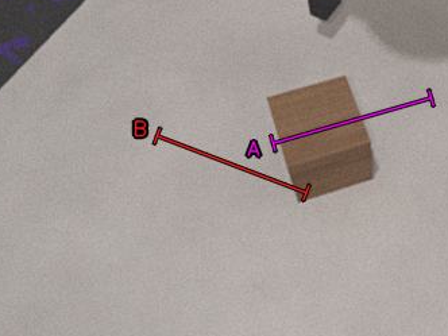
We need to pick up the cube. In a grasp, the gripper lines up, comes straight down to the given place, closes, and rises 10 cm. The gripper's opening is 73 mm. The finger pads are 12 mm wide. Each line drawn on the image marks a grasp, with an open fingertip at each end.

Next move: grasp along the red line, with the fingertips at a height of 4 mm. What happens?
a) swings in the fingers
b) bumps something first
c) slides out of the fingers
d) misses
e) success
b
